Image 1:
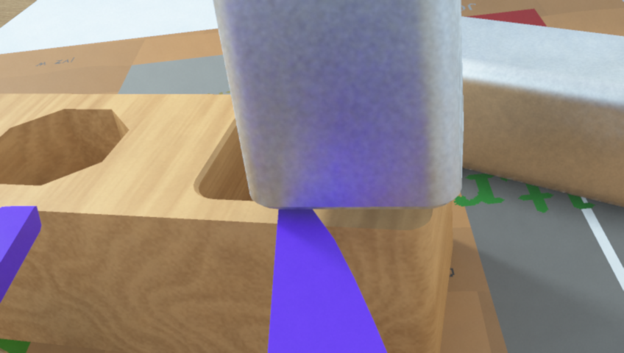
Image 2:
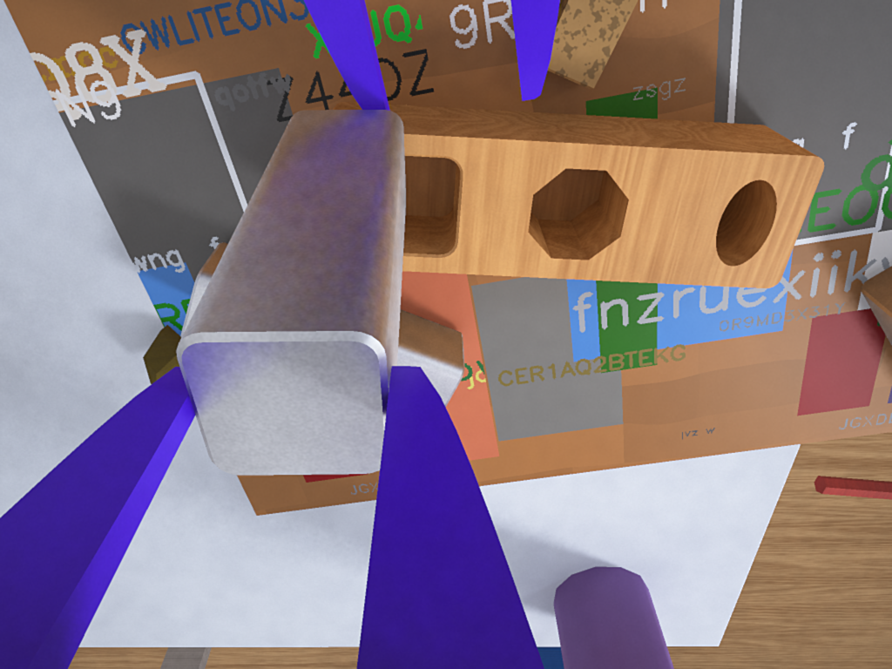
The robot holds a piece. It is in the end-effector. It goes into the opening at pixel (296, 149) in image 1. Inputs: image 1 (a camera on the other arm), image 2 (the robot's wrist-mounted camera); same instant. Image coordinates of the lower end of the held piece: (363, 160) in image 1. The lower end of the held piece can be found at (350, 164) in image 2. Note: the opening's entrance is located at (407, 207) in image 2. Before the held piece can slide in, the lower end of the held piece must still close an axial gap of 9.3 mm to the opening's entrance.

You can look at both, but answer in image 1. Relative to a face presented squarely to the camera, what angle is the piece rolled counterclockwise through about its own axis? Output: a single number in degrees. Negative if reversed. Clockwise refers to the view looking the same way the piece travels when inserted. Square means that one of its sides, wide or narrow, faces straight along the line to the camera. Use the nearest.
-10
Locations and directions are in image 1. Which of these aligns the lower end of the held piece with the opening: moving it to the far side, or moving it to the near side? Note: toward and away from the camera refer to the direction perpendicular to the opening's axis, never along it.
far side
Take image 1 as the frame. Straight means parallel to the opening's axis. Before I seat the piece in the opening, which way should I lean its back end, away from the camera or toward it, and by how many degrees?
Toward the camera, by 5 degrees.
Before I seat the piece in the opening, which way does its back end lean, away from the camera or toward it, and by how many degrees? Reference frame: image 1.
Away from the camera, by 5 degrees.
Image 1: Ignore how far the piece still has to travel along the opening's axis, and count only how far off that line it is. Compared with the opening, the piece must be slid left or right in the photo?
Left
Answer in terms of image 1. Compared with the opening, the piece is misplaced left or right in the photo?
Right
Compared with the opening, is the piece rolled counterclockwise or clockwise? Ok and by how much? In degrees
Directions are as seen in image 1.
counterclockwise, 3°
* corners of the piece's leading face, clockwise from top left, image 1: (294, 123), (457, 119), (453, 209), (252, 209)
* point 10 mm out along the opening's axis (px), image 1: (290, 109)
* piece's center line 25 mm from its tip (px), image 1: (349, 28)
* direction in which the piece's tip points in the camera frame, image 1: [0.12, 0.87, 0.48]
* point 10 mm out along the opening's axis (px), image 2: (405, 218)
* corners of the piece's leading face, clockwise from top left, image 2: (291, 112), (399, 112), (403, 210), (305, 211)
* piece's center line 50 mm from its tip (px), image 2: (332, 238)
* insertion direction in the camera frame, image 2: [0.00, -0.54, 0.84]
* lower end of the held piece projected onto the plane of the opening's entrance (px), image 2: (353, 155)
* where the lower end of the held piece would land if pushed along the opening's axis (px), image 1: (367, 201)
